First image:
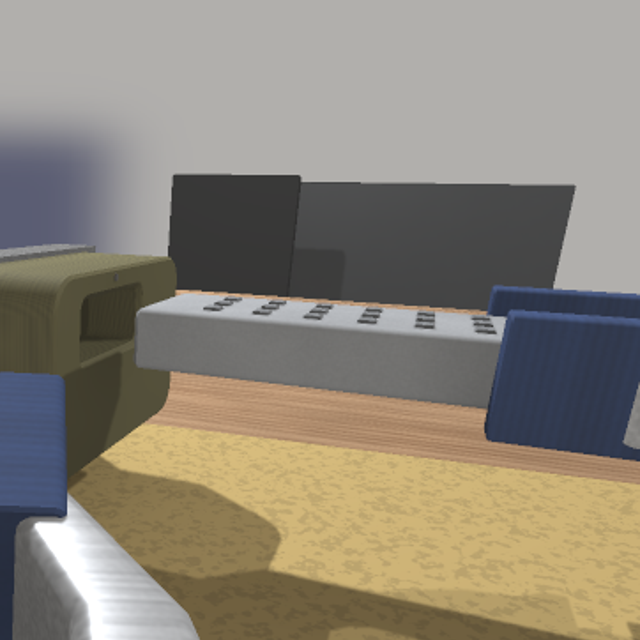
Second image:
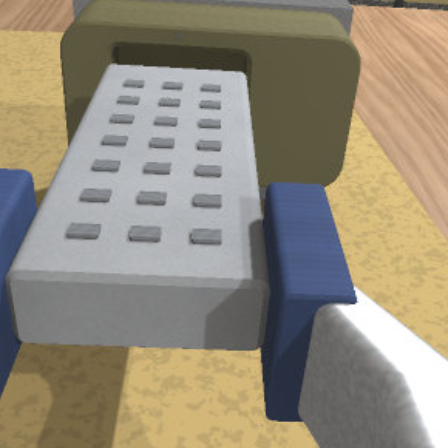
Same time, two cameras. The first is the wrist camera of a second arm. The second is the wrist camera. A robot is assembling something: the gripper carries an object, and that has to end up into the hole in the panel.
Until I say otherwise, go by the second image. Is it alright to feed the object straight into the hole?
Yes. It's lined up and straight, so push it straight in.
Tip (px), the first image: (159, 327)
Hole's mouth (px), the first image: (113, 323)
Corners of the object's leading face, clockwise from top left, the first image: (135, 312), (182, 296), (179, 339), (133, 363)
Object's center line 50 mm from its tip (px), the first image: (353, 345)
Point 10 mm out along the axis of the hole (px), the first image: (147, 326)
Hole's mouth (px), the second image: (178, 76)
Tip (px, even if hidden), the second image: (176, 91)
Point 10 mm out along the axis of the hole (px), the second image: (177, 87)
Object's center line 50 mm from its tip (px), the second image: (163, 169)
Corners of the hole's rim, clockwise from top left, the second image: (110, 46), (247, 54), (243, 105), (112, 98)
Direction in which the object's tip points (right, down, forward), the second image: [-0.02, -0.55, 0.84]
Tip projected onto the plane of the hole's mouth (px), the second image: (178, 76)
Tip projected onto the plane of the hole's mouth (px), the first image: (113, 323)
